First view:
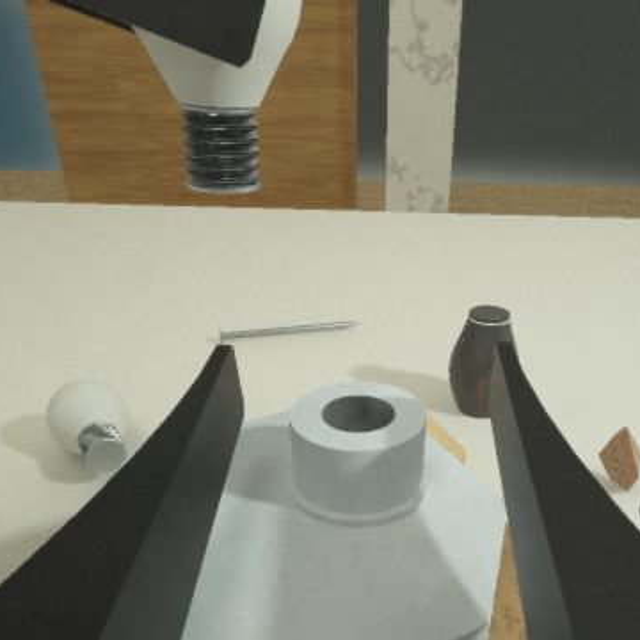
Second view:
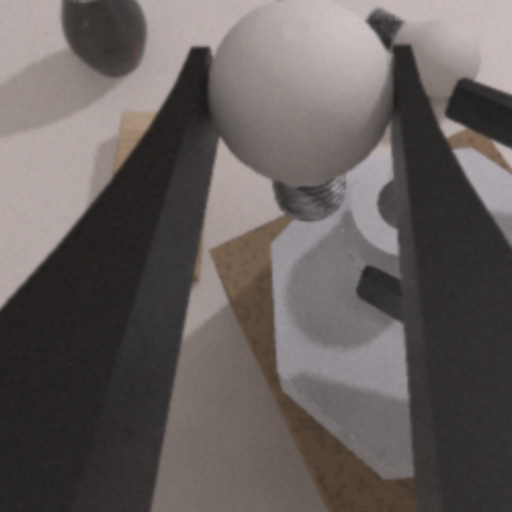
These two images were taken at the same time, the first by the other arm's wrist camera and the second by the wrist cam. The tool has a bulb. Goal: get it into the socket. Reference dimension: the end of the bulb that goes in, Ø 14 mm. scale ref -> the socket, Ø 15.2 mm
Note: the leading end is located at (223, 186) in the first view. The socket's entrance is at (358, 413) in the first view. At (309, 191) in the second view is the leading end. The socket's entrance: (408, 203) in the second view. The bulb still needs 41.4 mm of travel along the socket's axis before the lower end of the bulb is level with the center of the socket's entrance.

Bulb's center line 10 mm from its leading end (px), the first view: (220, 128)
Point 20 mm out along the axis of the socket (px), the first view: (358, 321)
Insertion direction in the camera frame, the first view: [-0.02, 0.86, 0.52]
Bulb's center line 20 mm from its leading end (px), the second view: (305, 131)
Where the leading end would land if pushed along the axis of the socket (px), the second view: (317, 272)
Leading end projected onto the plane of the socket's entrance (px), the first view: (244, 383)
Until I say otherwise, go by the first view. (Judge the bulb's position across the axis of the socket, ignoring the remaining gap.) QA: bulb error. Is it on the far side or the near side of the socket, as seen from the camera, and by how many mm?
Far side, 16 mm
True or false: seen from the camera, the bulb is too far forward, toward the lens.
False
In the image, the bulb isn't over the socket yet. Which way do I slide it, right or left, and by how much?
Right, 23 mm
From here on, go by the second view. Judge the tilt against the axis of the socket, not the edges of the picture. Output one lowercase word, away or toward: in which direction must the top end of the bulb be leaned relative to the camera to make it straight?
toward
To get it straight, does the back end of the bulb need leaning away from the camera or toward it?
Toward the camera
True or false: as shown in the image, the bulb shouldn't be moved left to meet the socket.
True
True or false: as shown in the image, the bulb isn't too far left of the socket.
False
